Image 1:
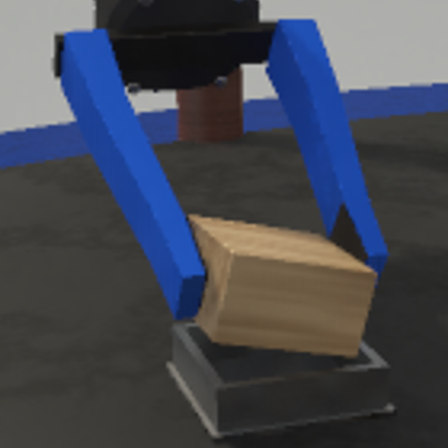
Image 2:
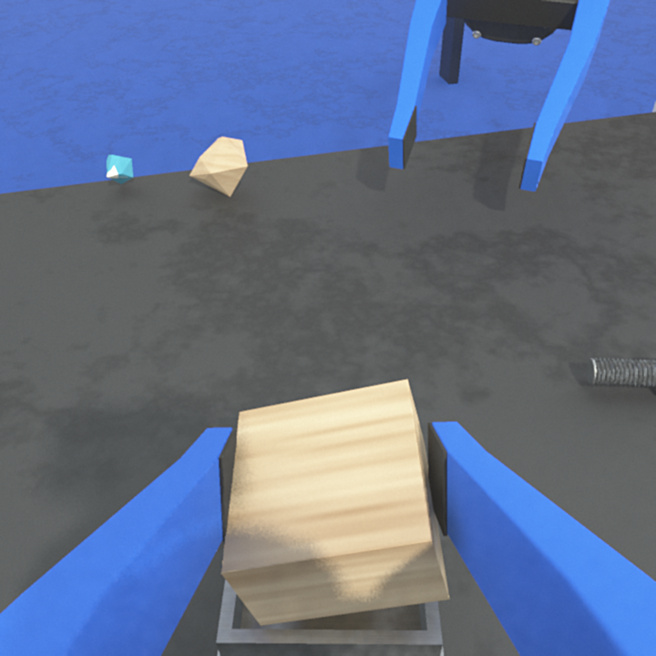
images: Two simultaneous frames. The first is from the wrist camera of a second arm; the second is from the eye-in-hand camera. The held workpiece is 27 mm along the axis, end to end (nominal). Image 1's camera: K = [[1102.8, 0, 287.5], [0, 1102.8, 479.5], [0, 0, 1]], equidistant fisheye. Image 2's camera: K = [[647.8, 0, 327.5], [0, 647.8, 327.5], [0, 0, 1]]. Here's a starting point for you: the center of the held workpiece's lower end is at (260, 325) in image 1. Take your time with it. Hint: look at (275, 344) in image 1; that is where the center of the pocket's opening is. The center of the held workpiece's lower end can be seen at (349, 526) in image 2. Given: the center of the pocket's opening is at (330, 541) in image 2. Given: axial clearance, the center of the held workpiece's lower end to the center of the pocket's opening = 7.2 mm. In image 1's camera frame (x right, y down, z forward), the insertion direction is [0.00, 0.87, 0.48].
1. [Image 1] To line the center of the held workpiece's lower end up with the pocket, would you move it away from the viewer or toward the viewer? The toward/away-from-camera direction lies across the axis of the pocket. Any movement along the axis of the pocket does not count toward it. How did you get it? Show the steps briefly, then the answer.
Image 1: lower end at (260, 325), pocket at (275, 344)
Image 2: lower end at (349, 526), pocket at (330, 541)
Let g be the gap along the axis, d the offset away from image 1's camera, and s the offset to the right in image 1
s ≈ -4.8 mm
In image 1 it looks 6.0 mm out along the axis: 0.93 g + 0.37 d = 6.0
In image 2 it looks 3.5 mm out along the axis: 0.51 g - 0.8 d + 0.3 s = 3.5
Solving: g = 7.1 mm, d = -1.6 mm
=> Away
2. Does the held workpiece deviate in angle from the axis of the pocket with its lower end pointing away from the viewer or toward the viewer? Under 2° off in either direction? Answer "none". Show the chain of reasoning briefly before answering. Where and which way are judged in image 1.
If it were straight, the held workpiece would be seen about 69° from end-on
It's seen about 75° from end-on
Its back end leans 75 - 69 = 6° away from the viewer, so its lower end points toward the viewer
=> Toward
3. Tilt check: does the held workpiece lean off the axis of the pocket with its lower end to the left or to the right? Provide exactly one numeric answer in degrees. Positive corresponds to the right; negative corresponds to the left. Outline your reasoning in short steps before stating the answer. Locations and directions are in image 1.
Lower end at (260, 325)
20 mm back along its center line: (274, 263)
If it were straight, that would be at (260, 263)
The difference has a component of 14.5 px to the right
At about 3.28 px/mm, that's 14.5 / 3.28 = 4.4 mm
Its back end leans asin(4.4 / 20) = 13° that way, so its lower end points to the left
=> -13
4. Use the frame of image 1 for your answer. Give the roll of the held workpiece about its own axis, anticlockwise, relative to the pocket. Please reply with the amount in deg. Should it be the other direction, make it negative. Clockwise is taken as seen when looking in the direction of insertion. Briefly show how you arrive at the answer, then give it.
Across its lower end, its midline runs from (191, 317) to (326, 332)
Matched to the pocket, that would run from (190, 316) to (327, 333)
So it's rolled about 2° anticlockwise
=> 2
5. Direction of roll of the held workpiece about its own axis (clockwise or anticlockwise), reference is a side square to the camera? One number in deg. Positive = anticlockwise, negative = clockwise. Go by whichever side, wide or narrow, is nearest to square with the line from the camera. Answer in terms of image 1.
24
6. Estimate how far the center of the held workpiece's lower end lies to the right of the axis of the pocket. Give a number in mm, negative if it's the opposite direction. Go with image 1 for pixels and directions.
-4.8
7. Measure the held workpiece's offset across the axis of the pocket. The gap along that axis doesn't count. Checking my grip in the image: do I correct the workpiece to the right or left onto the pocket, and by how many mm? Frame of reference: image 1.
Right, 4.8 mm
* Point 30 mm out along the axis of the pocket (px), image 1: (275, 253)
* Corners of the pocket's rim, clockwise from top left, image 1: (183, 327), (319, 311), (375, 363), (224, 383)
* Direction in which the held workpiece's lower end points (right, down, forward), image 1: [-0.22, 0.89, 0.39]
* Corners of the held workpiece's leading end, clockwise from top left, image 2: (270, 469), (424, 442), (449, 599), (260, 625)
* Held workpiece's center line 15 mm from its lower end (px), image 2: (334, 495)
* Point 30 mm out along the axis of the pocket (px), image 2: (328, 473)
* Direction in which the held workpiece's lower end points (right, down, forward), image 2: [0.26, 0.72, 0.64]
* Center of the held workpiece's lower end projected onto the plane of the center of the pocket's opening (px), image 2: (349, 541)
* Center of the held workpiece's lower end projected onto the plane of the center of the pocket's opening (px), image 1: (260, 346)
